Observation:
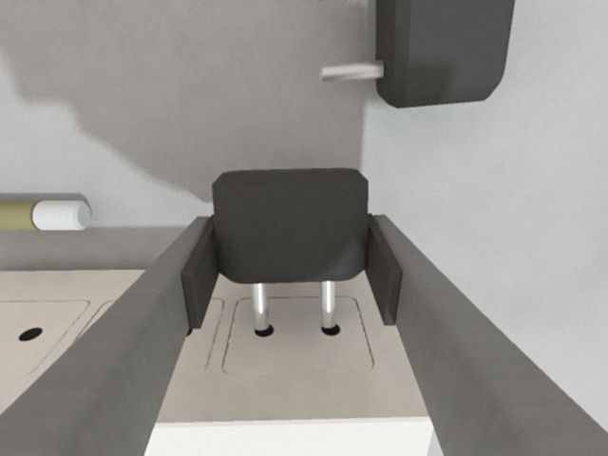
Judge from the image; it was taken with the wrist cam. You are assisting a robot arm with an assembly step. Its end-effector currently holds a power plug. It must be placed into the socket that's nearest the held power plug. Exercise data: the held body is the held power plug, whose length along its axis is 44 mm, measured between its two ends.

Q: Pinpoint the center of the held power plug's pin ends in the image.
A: (294, 326)
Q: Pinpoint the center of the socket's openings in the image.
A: (297, 329)
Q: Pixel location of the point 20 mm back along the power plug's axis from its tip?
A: (292, 259)
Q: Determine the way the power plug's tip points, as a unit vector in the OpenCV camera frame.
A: [0.02, 0.98, 0.19]
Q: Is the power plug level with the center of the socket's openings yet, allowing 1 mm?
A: yes
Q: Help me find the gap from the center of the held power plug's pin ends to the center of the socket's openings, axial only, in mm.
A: 1
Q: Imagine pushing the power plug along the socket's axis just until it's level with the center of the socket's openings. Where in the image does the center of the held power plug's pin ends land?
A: (294, 328)
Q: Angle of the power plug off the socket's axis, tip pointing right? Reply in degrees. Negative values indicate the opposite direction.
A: 1
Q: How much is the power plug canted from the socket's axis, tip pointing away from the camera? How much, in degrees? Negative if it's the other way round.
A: -14
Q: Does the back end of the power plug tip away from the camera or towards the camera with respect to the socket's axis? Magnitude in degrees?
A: 14° away
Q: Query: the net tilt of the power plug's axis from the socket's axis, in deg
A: 14
